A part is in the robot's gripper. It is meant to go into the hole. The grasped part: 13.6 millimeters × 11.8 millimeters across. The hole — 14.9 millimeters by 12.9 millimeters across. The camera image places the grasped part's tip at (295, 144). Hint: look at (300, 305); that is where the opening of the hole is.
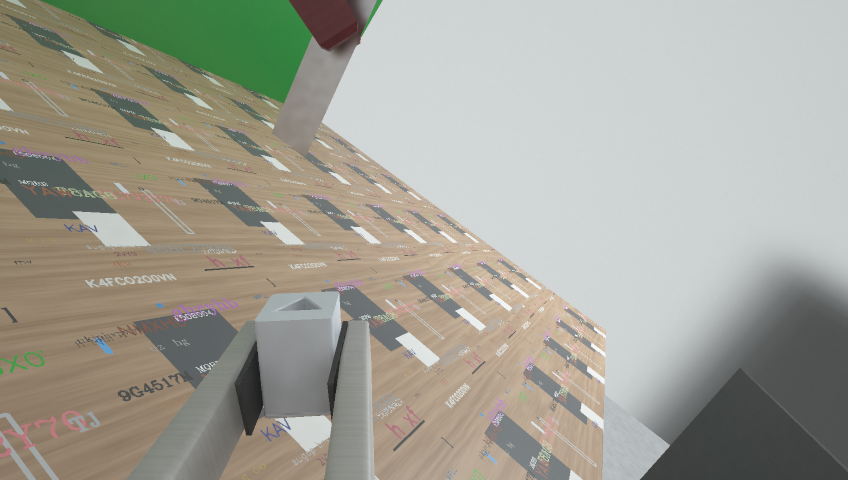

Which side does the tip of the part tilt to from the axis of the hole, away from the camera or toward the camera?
Away
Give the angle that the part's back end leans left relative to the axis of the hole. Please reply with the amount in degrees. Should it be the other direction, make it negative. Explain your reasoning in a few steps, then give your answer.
Tip at (295, 144)
30 mm back along its center line: (336, 53)
If it were straight, that would be at (288, 41)
The difference has a component of 45.8 px right
At about 3.49 px/mm, that's 45.8 / 3.49 = 13.1 mm
Its back end leans asin(13.1 / 30) = 26° that way, so its tip points left
Answer: -26
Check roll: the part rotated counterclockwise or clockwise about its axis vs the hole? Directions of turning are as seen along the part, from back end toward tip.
Clockwise
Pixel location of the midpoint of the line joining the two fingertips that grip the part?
(345, 46)
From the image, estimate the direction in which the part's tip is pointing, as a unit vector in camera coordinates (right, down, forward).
[-0.48, 0.81, 0.34]
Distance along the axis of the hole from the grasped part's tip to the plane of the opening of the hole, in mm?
53.2 mm
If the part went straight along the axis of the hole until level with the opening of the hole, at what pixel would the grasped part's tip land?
(308, 306)
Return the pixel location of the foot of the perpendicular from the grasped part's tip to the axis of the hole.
(287, 144)
